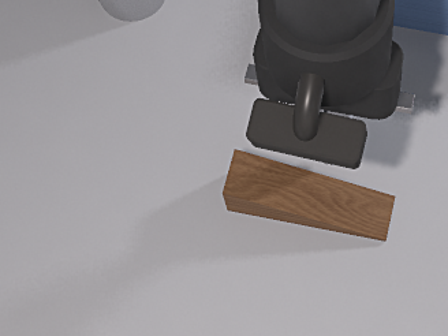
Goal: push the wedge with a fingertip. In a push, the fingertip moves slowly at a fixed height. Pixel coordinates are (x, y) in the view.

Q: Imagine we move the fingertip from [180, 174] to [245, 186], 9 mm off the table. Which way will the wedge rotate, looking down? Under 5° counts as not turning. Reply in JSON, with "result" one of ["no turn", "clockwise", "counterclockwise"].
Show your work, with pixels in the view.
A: In the view, it goes mostly right.
The center of mass is at [289, 194].
The push's line passes through the center of mass.
Pushing right, through the center of mass, slides it with almost no turn.
Answer: {"result": "no turn"}
